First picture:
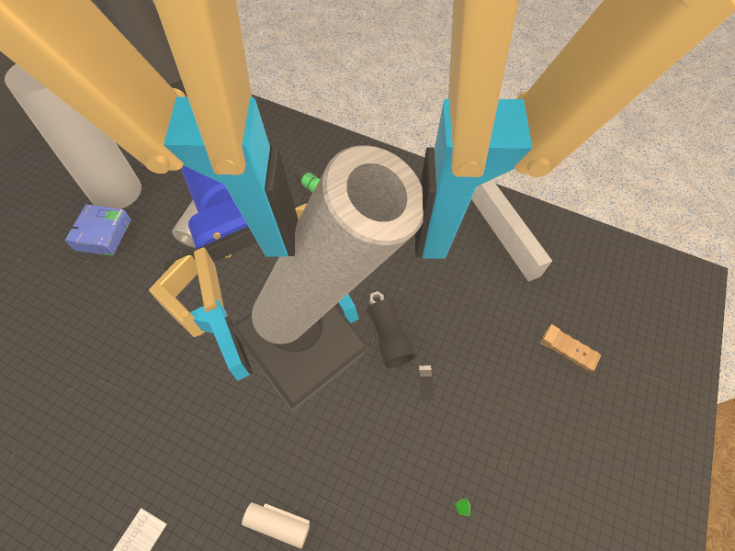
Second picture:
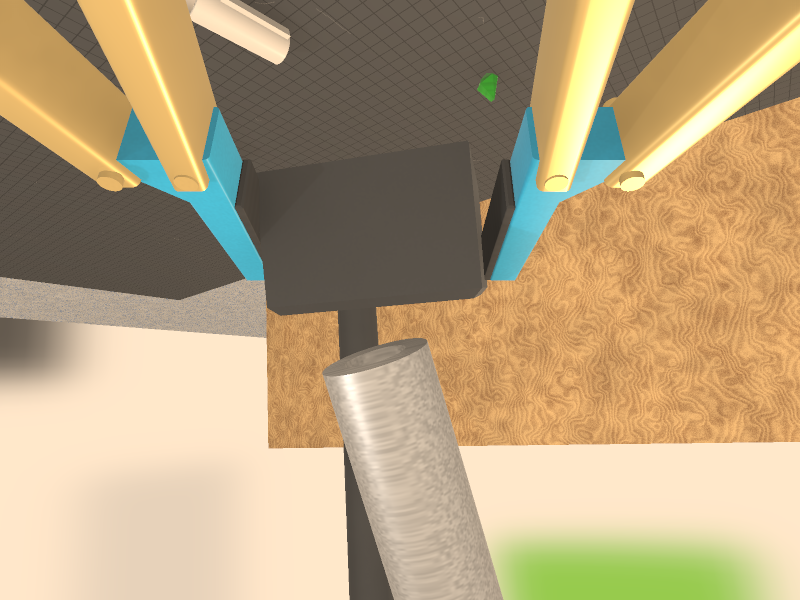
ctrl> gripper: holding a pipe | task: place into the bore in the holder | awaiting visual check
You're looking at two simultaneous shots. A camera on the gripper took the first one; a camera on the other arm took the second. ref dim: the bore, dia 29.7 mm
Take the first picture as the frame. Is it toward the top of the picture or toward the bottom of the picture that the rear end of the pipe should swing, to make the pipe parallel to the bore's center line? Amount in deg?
down, 1°

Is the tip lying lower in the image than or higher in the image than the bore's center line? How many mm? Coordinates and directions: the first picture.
higher, 0.7 mm

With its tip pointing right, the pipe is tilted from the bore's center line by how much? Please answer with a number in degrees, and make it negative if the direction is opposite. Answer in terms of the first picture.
-12

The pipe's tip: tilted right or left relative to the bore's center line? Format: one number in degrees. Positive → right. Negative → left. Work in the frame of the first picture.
-12

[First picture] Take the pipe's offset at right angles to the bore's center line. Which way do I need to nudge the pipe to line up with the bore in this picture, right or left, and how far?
Right, 7.4 mm

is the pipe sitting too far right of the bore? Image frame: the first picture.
no
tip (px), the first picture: (280, 316)
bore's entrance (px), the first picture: (294, 323)
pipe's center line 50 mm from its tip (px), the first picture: (302, 287)
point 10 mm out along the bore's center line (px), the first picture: (294, 319)
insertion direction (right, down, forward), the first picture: [-0.16, 0.33, 0.93]
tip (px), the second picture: (375, 355)
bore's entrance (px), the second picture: (393, 304)
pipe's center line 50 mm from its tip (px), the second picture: (426, 524)
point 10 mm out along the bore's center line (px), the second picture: (396, 340)
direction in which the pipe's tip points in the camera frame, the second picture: [-0.28, -0.95, -0.09]
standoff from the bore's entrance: 13.3 mm
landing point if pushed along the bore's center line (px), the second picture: (370, 306)
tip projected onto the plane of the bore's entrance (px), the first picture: (281, 321)

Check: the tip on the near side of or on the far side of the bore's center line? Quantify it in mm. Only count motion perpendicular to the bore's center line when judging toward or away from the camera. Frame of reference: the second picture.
near side, 3.9 mm

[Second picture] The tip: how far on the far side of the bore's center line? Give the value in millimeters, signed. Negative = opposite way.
-3.9
